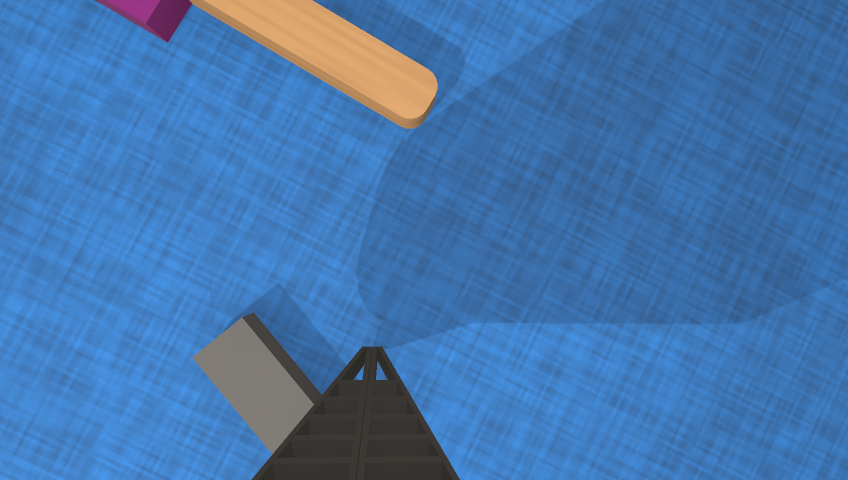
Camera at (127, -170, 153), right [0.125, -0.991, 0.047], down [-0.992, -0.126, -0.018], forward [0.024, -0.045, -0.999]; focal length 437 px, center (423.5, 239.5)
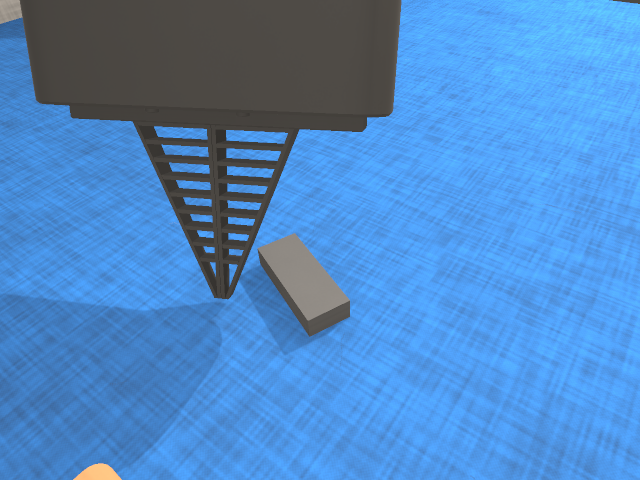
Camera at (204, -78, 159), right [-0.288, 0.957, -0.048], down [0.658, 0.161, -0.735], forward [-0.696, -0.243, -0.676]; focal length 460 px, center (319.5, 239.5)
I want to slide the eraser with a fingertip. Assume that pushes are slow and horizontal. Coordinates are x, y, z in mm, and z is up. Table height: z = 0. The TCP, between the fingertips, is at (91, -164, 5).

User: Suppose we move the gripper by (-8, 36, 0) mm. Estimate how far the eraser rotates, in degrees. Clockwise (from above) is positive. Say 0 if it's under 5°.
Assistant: -27
